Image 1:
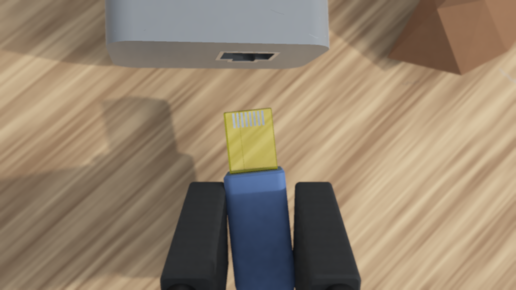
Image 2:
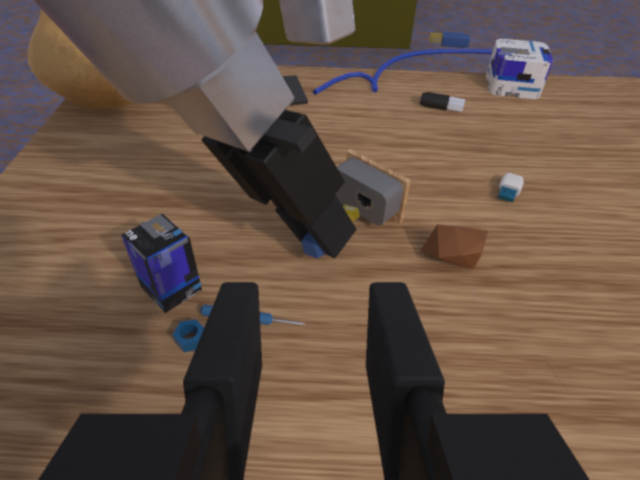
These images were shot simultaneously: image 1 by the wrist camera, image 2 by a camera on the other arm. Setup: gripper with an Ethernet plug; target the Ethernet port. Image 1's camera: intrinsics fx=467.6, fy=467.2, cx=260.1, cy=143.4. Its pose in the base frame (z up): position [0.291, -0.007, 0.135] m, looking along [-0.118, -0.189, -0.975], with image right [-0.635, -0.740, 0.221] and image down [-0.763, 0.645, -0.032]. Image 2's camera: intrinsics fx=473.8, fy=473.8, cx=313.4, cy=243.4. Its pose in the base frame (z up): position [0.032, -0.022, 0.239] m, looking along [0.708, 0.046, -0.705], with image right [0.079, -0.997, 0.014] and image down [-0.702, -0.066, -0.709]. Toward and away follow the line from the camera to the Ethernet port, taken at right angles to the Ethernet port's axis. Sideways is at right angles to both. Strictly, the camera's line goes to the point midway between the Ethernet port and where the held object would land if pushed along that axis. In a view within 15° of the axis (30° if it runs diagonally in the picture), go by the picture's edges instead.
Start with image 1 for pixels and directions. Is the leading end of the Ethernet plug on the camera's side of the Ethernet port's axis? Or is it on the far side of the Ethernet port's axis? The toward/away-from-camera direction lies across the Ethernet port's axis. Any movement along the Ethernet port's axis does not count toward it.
far side
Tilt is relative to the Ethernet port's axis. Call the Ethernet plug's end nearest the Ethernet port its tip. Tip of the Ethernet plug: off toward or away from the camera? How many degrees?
Toward, 3.7°
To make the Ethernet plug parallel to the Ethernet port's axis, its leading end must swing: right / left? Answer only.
right
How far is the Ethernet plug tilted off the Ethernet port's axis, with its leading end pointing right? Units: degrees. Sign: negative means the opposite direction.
-4.1
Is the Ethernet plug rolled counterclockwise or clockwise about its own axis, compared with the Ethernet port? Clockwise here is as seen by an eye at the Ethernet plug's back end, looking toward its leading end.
counterclockwise
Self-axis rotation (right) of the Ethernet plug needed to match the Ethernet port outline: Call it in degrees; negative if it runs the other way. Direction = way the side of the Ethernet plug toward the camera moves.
12.7
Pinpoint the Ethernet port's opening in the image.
(246, 56)
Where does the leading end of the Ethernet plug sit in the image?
(247, 110)
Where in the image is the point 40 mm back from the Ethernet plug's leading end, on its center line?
(264, 269)
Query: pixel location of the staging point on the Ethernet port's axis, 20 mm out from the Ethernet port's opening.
(249, 138)
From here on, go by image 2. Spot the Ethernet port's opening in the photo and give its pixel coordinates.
(364, 199)
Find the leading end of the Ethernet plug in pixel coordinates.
(352, 210)
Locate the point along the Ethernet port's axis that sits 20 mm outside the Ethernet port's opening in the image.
(346, 213)
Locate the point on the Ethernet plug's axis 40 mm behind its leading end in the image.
(317, 243)
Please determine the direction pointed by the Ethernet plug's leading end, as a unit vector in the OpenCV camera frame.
[0.62, -0.58, 0.53]
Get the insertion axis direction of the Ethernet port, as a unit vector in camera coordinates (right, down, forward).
[0.68, -0.51, 0.52]
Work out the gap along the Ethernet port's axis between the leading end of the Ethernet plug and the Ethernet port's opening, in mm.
13.1 mm
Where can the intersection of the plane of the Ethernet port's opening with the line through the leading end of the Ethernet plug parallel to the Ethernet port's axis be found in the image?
(364, 201)
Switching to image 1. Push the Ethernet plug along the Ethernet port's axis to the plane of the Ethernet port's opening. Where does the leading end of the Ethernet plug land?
(245, 57)
